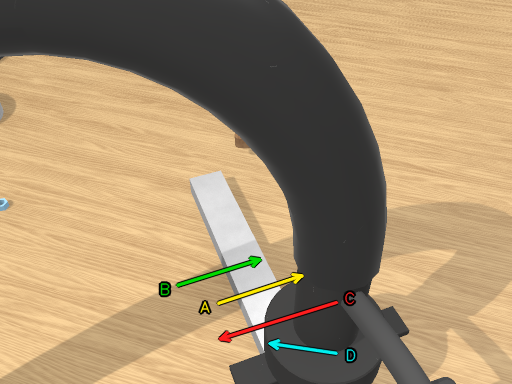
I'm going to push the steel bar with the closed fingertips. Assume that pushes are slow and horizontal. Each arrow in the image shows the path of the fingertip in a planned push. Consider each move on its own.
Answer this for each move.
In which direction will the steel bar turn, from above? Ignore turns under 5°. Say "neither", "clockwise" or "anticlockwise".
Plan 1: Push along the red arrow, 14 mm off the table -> clockwise
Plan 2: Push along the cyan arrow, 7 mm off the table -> clockwise
